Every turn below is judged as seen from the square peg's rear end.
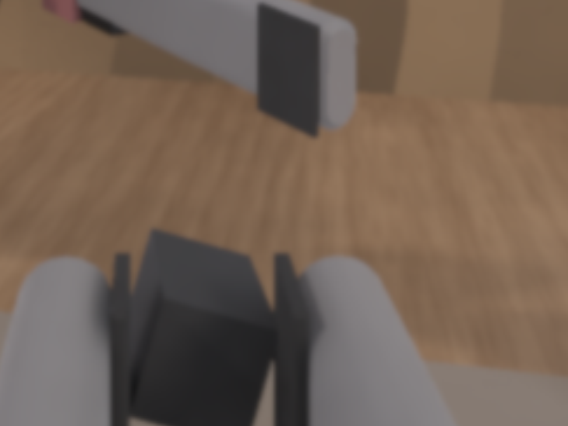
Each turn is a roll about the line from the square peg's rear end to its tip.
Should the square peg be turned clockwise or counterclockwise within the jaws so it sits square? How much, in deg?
17° counterclockwise
